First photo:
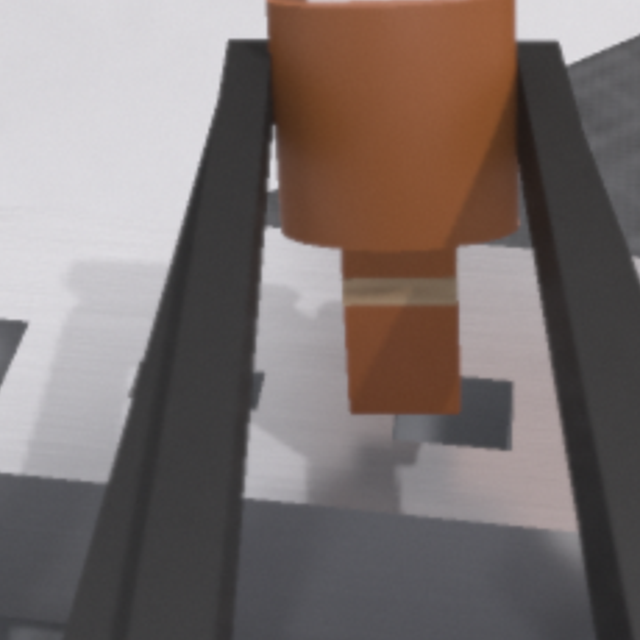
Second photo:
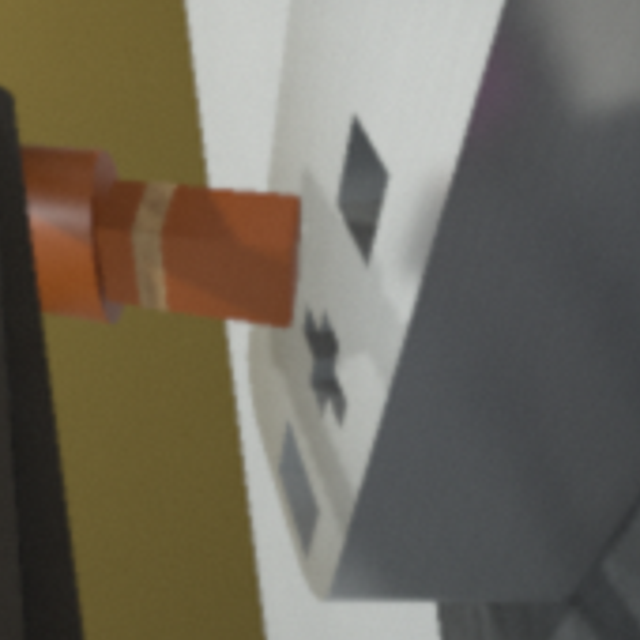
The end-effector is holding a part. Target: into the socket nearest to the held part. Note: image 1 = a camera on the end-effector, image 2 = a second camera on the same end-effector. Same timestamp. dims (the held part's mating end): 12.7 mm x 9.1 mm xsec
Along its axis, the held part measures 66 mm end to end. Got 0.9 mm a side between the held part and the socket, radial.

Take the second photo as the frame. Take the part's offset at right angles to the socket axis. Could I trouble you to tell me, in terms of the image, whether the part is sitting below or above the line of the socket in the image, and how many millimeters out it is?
Below, 7.5 mm
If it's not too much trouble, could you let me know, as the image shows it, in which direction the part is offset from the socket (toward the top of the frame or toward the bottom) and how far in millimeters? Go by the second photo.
Toward the bottom of the frame, 7.5 mm
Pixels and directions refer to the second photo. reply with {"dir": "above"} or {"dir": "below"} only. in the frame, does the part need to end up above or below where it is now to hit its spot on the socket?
{"dir": "above"}
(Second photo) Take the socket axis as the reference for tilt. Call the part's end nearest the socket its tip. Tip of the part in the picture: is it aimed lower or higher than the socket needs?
lower
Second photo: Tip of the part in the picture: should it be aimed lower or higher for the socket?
higher
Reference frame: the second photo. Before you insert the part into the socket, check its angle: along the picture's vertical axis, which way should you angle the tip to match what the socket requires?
Up
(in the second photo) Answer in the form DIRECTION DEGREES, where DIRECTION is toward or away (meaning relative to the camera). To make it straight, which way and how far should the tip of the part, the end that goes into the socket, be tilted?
away 19
